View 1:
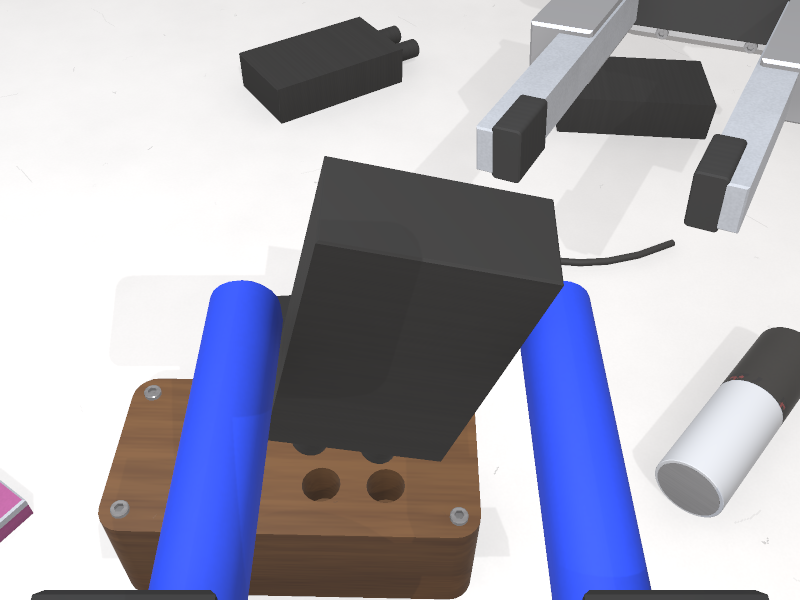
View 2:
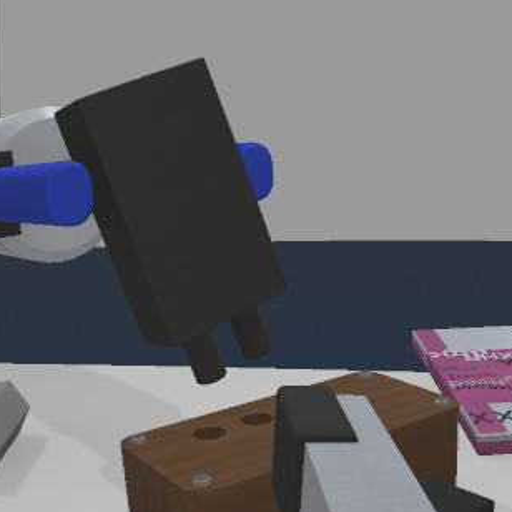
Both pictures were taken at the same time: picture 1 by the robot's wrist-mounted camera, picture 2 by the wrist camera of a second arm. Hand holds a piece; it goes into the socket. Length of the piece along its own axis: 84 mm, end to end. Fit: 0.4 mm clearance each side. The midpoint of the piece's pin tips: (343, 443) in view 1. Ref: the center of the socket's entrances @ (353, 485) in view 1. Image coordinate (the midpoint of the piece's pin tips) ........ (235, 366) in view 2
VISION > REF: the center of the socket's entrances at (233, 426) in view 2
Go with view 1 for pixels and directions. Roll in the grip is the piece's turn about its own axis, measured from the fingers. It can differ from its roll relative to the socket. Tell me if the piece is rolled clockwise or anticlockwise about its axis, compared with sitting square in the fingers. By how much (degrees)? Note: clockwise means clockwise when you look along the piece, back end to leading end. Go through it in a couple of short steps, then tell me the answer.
Across its leading end, its midline runs from (291, 436) to (394, 449)
Square in the fingers, that would run from (291, 437) to (394, 448)
So it's rolled about 1° clockwise
Answer: 1 deg clockwise
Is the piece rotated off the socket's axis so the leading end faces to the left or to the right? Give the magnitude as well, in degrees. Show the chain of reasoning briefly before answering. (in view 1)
Leading end at (343, 443)
50 mm back along its center line: (392, 332)
If it were straight, that would be at (334, 296)
The difference has a component of 55.7 px to the right
At about 5.24 px/mm, that's 55.7 / 5.24 = 10.6 mm
Its back end leans asin(10.6 / 50) = 12° that way, so its leading end points to the left
Answer: 12 deg left
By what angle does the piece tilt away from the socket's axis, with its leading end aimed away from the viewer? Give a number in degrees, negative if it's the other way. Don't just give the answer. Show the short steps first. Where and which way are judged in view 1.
Leading end at (343, 443)
50 mm back along its center line: (392, 332)
If it were straight, that would be at (334, 296)
The difference has a component of 32.0 px toward the viewer
At about 3.83 px/mm, that's 32.0 / 3.83 = 8.4 mm
Its back end leans asin(8.4 / 50) = 10° that way, so its leading end points away from the viewer
Answer: 10
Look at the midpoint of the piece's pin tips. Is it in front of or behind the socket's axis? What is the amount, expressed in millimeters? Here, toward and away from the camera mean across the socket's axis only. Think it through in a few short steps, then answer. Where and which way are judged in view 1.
View 1: leading end at (343, 443), socket at (353, 485)
View 2: leading end at (235, 366), socket at (233, 426)
Let g be the gap along the axis, d the offset away from view 1's camera, and s the offset to the right in view 1
s ≈ -1.8 mm
In view 1 it looks 9.8 mm out along the axis: 0.52 g + 0.86 d + 0.01 s = 9.8
In view 2 it looks 16.8 mm out along the axis: 0.93 g - 0.29 d - 0.22 s = 16.8
Solving: g = 17.8 mm, d = 0.6 mm
Answer: 0.6 mm behind
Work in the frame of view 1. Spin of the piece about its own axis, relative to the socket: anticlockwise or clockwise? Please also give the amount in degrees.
1 deg anticlockwise
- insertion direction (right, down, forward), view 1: [-0.01, 0.69, 0.72]
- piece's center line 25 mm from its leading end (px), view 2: (205, 284)
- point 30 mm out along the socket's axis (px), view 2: (226, 325)
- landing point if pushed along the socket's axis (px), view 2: (240, 425)
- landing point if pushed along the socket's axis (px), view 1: (346, 483)
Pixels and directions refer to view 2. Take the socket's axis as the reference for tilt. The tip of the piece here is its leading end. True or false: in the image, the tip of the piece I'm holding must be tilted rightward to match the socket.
False
